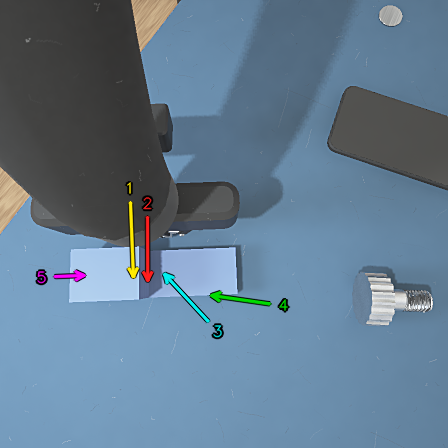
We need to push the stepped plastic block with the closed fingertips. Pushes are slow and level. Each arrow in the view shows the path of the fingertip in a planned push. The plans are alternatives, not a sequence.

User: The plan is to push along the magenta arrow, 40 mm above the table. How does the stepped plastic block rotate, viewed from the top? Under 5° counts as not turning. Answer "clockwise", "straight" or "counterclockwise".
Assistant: straight

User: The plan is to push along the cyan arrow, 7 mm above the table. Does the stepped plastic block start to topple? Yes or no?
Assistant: No
